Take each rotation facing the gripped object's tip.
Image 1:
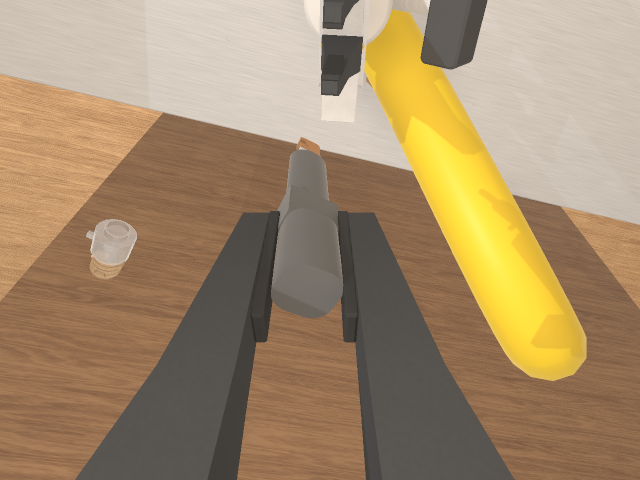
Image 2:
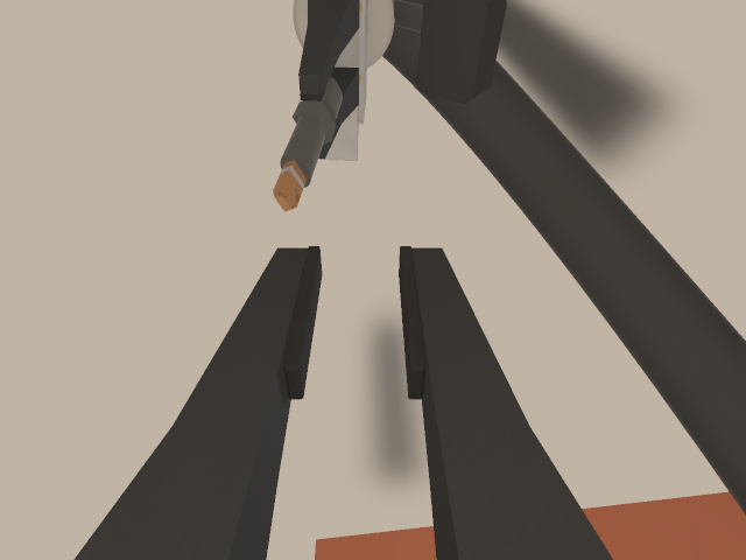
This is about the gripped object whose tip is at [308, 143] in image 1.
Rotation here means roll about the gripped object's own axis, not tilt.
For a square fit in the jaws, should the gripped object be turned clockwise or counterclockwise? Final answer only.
clockwise
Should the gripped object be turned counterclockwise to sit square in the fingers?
no
